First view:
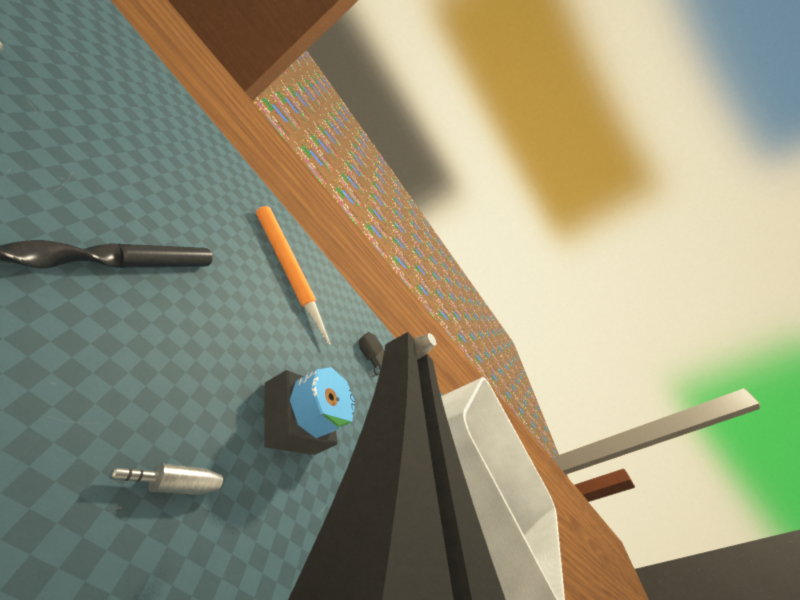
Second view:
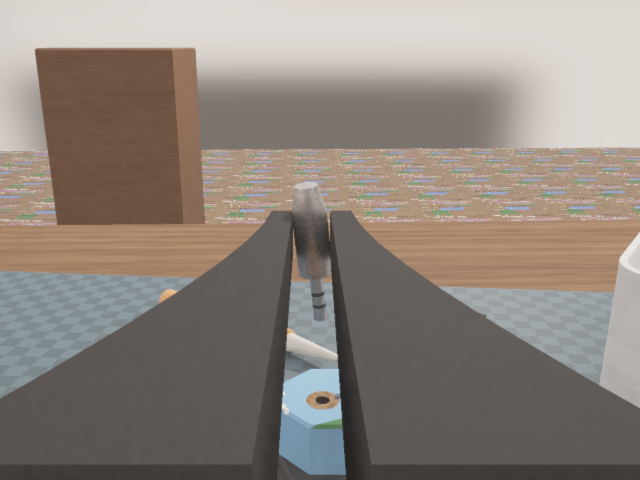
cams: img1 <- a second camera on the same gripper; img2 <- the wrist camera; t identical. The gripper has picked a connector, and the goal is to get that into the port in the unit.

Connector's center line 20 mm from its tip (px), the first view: (401, 357)
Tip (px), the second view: (320, 319)
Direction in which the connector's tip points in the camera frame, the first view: [-0.75, 0.51, 0.42]

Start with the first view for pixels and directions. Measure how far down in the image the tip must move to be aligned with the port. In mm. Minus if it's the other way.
+0.5
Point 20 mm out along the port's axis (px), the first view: (362, 380)
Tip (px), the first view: (369, 375)
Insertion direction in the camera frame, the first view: [-0.82, 0.48, 0.32]
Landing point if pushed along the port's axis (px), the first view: (330, 396)
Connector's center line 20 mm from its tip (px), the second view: (313, 251)
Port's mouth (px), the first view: (331, 396)
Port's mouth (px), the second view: (322, 400)

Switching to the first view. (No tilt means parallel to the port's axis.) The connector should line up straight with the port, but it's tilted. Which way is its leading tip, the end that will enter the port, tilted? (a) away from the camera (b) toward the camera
a

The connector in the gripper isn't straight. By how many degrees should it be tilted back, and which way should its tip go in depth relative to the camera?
6.8°, tip toward the camera
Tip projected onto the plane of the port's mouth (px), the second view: (320, 400)

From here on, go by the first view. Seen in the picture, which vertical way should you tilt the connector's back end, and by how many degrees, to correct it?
Down, 2.1°

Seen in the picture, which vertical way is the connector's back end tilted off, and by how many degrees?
Up, 2.1°

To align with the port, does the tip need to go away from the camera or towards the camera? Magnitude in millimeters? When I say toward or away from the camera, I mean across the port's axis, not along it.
0.4 mm away
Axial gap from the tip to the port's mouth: 24.7 mm
